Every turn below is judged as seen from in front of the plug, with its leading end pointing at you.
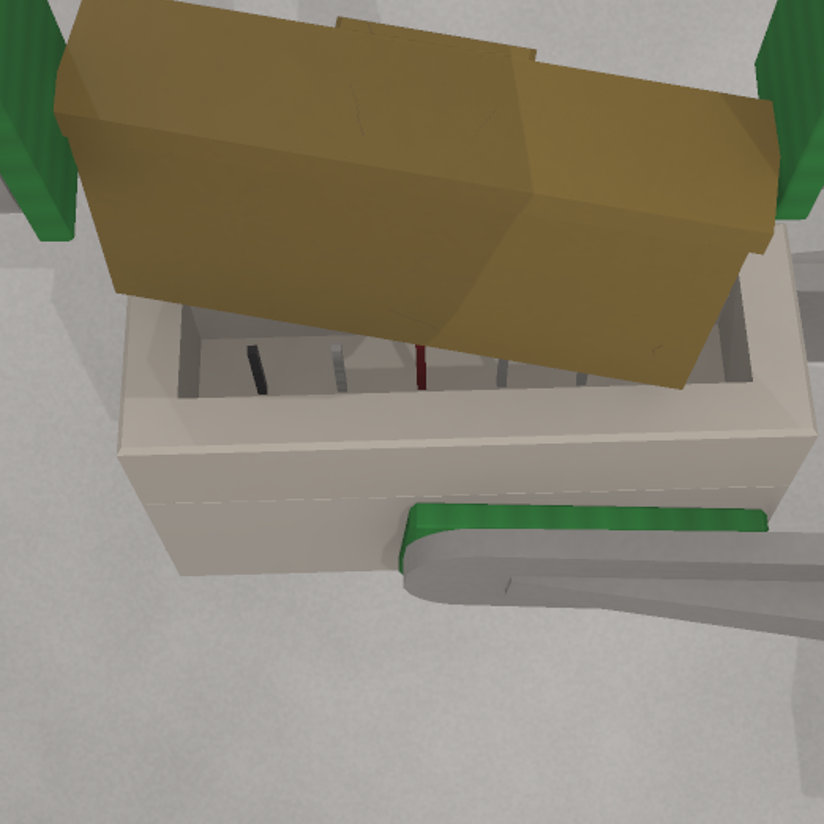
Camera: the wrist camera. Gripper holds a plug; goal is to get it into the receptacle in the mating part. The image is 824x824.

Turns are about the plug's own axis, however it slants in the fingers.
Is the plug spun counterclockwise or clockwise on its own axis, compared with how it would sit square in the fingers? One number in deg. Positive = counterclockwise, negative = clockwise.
11
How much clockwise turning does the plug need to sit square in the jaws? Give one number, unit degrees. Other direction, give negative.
11
